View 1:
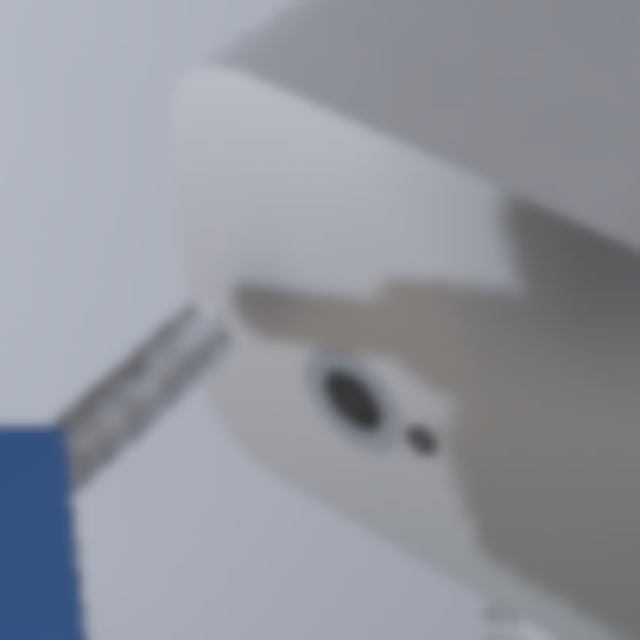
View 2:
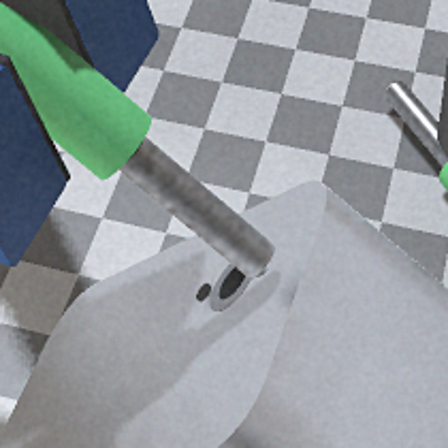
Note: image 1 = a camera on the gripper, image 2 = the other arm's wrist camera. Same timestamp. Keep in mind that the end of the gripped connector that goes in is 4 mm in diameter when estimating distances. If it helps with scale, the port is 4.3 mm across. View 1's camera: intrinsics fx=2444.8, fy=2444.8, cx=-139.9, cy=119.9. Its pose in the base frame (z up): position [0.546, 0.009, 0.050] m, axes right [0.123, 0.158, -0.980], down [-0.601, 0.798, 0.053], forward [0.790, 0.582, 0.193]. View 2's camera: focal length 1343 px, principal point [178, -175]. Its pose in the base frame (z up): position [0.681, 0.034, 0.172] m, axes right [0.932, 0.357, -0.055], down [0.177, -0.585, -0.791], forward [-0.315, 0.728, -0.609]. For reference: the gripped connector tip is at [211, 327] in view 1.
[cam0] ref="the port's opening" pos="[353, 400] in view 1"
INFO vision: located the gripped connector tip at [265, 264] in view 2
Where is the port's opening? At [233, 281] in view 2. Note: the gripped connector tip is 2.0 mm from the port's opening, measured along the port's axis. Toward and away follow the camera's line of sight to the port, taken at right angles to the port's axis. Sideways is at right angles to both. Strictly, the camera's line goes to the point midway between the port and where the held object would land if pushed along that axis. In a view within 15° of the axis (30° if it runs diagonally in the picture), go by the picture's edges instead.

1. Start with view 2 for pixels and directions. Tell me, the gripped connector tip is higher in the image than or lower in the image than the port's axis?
higher
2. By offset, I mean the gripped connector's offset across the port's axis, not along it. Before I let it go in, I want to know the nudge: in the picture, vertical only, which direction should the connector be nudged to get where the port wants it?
Down
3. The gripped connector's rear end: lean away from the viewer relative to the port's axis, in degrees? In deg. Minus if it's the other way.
2
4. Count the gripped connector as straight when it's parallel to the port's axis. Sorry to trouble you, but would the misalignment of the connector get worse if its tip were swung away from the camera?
No
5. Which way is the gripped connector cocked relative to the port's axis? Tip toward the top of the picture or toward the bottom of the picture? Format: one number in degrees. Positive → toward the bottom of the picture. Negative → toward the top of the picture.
1
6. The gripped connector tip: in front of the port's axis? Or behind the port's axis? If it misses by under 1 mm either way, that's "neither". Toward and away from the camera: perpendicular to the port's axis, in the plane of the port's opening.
in front
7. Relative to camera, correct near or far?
Far
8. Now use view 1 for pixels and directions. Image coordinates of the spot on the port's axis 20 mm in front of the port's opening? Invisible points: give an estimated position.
[115, 602]
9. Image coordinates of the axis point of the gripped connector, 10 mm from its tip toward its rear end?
[99, 425]
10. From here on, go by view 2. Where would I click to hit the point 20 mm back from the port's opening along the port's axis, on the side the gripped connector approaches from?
[86, 161]
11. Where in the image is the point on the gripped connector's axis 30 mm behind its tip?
[29, 67]
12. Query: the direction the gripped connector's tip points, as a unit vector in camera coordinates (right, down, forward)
[0.75, 0.66, 0.12]
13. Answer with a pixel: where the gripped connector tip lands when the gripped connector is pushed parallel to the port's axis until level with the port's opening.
[280, 276]
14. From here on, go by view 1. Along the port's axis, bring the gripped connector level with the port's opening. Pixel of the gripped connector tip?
[234, 309]
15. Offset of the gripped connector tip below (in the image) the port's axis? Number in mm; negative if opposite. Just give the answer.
-8
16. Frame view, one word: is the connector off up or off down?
up
